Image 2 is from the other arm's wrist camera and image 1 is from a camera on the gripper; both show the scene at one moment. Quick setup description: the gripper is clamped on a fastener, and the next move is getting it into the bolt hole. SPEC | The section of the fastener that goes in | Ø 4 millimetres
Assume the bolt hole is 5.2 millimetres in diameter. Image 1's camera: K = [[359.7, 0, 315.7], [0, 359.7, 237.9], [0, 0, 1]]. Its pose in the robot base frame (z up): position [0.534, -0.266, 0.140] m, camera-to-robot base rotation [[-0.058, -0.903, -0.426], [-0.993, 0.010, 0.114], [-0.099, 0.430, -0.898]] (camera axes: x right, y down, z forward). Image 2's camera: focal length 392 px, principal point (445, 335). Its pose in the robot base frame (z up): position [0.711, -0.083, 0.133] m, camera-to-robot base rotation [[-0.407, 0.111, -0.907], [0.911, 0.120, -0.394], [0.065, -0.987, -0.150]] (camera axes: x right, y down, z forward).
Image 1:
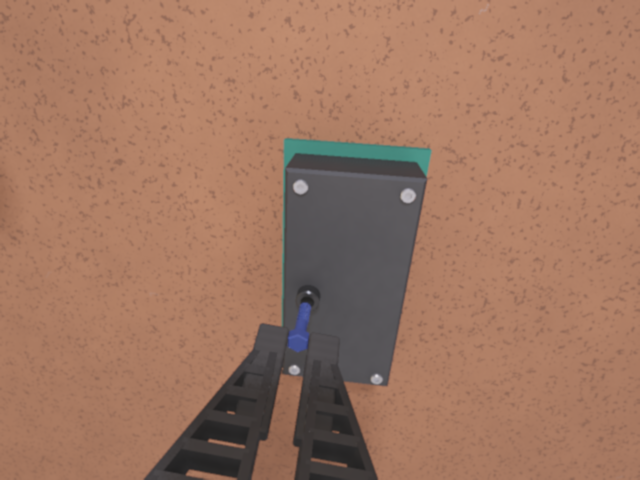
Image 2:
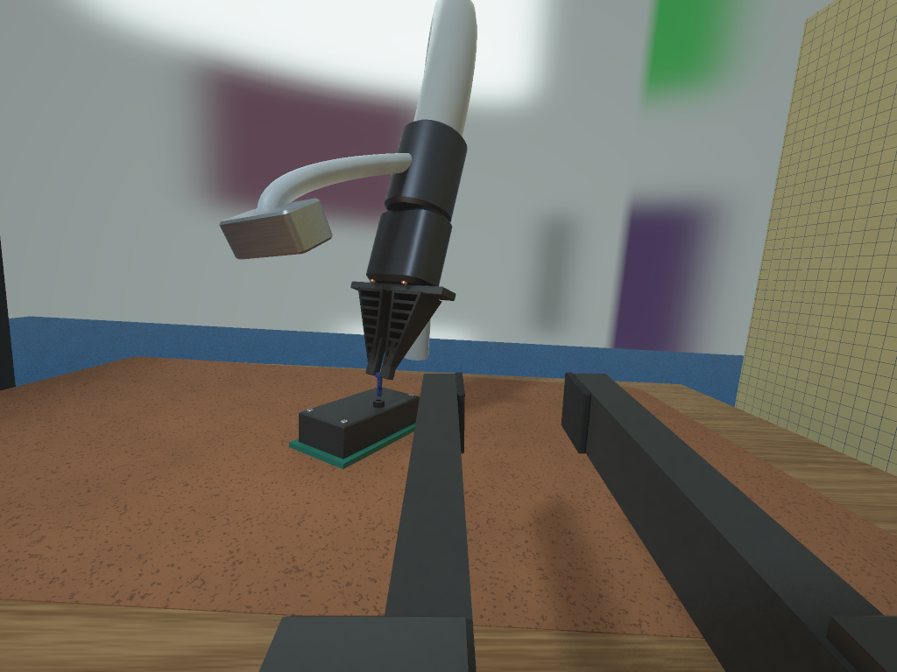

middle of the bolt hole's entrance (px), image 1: (307, 302)
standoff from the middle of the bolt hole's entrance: 4 mm
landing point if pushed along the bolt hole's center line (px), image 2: (378, 400)
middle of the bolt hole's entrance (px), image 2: (378, 400)
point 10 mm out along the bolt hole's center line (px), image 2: (379, 388)
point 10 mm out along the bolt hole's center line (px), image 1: (303, 319)
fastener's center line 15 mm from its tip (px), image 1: (299, 335)
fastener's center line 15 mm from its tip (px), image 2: (379, 377)
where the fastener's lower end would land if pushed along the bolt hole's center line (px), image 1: (306, 301)
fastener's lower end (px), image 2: (379, 396)
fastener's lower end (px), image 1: (305, 307)
